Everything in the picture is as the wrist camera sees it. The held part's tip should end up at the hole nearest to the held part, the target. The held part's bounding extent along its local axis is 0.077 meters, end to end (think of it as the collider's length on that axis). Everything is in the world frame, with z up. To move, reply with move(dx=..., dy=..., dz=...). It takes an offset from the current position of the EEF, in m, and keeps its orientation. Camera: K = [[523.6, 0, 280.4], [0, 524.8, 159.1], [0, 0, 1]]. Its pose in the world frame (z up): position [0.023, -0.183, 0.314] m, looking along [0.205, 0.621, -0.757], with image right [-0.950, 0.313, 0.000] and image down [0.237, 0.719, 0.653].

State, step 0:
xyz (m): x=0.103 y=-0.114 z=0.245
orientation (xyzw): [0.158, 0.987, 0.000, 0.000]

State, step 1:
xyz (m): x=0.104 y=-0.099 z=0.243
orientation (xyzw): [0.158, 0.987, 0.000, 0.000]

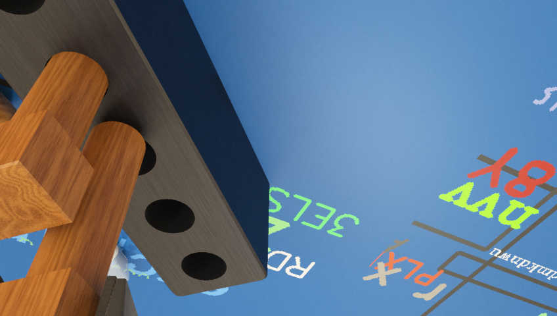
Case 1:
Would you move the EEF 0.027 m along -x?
move(dx=-0.027, dy=0.000, dz=0.000)
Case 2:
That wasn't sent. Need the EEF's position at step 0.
x=0.103 y=-0.114 z=0.245
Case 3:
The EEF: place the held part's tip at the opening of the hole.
move(dx=0.002, dy=0.008, dz=-0.002)
